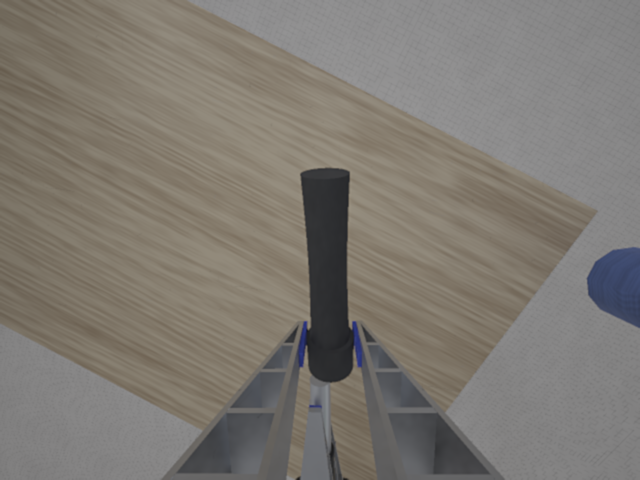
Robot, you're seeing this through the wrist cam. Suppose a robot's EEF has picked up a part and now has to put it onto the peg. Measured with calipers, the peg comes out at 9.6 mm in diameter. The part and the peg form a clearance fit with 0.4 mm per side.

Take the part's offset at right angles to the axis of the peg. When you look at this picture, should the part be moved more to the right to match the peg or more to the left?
left

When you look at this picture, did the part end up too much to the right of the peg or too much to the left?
right

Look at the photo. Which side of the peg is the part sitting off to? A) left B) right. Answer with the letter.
B

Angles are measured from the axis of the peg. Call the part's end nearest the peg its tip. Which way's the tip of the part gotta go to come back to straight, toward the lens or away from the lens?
Toward

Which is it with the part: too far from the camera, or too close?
Too close to the camera, 6.0 mm.

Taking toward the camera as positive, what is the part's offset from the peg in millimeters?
6.0 mm
